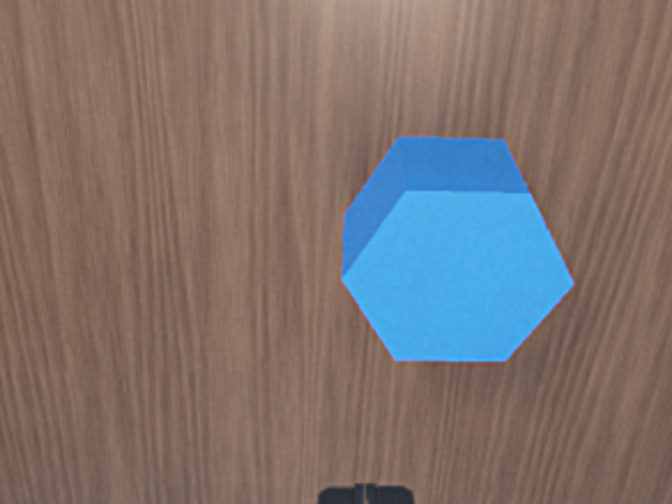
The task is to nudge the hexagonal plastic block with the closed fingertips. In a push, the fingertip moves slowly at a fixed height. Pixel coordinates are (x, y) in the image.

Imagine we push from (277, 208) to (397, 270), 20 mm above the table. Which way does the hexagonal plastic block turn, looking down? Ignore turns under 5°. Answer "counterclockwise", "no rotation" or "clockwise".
counterclockwise
